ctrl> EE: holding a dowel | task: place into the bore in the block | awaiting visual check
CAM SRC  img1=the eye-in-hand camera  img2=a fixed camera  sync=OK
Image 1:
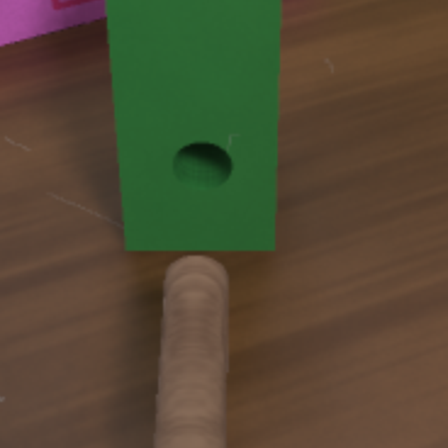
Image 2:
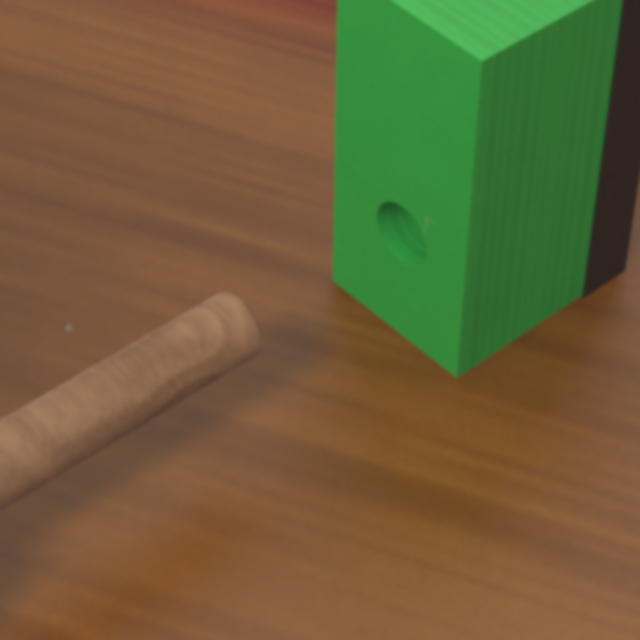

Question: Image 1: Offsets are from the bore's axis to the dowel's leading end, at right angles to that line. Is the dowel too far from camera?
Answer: No

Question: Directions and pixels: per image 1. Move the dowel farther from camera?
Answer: Yes
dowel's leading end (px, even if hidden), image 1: (196, 275)
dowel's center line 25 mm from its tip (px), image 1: (191, 425)
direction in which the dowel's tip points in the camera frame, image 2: [0.71, -0.45, 0.54]
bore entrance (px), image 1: (202, 166)
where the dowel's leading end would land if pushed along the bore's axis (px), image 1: (200, 161)
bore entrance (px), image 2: (401, 234)
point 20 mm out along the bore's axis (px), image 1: (199, 260)
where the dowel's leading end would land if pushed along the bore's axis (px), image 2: (400, 227)
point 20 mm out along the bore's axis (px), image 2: (270, 312)
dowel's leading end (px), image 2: (242, 321)
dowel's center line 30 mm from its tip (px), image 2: (14, 456)

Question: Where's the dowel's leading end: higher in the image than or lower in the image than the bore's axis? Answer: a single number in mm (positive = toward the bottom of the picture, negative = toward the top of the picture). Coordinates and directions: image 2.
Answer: -0.7

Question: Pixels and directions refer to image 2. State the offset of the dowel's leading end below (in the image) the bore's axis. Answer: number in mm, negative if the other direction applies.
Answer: -0.7
